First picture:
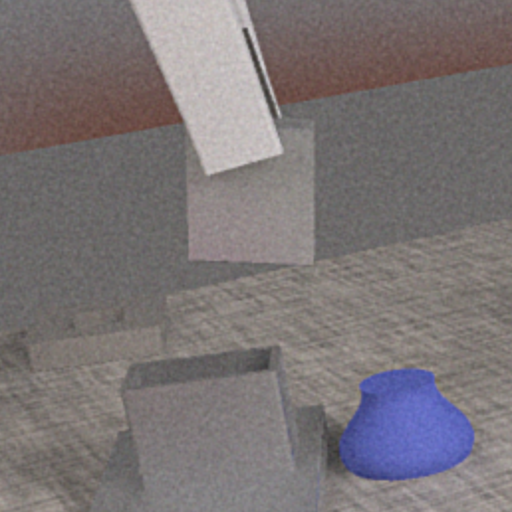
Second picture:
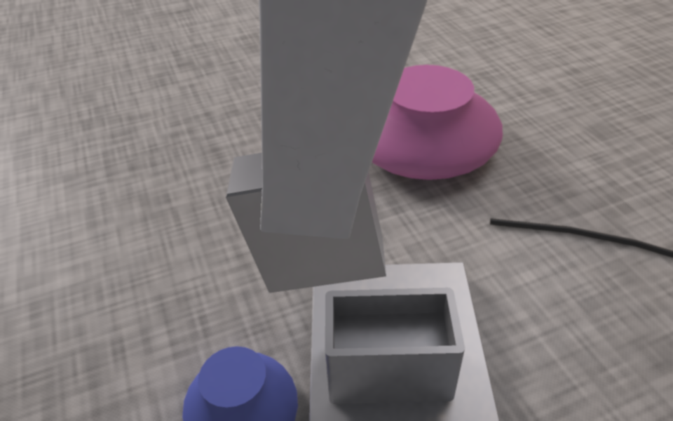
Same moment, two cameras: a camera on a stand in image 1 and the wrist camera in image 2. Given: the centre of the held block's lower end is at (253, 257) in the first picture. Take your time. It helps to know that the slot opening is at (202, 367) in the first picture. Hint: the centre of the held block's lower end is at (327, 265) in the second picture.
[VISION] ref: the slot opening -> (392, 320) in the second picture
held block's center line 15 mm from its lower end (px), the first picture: (252, 206)
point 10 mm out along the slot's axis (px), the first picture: (195, 335)
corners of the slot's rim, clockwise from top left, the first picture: (137, 365), (271, 348), (268, 369), (129, 387)
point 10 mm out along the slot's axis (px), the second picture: (393, 302)
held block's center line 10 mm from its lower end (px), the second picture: (320, 243)
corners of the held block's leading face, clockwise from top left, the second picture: (275, 255), (381, 239), (384, 276), (271, 292)
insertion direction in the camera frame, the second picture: [0.03, 0.73, 0.69]
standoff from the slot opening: 30.9 mm
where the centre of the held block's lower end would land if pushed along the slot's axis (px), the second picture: (331, 325)
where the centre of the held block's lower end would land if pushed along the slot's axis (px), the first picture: (272, 356)
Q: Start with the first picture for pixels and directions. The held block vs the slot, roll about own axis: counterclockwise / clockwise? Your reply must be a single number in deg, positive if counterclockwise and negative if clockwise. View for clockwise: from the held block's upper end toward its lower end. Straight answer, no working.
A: 0.0
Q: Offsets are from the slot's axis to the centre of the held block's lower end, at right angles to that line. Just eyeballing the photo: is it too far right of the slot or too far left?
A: It's too far right.
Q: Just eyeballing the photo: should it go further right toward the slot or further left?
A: It should go further left.
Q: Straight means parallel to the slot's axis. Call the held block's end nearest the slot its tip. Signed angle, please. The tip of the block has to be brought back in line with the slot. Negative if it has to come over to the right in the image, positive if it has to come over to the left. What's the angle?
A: -9.8°
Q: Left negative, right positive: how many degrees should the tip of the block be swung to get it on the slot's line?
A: 9.8°
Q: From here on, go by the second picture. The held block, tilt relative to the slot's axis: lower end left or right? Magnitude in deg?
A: 9.9° right
